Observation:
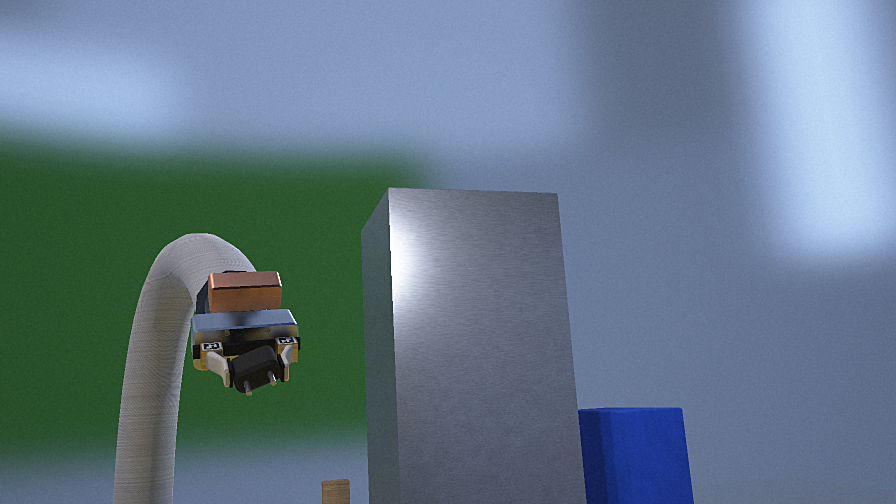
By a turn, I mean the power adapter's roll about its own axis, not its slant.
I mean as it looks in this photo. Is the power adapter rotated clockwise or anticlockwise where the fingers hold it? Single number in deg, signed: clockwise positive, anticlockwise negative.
-20

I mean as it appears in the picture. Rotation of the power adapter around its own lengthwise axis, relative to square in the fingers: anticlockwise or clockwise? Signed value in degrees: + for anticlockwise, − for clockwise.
20

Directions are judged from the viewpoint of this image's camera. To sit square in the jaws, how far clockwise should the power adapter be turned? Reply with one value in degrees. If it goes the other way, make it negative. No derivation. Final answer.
20

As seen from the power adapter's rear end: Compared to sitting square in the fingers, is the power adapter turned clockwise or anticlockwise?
Clockwise
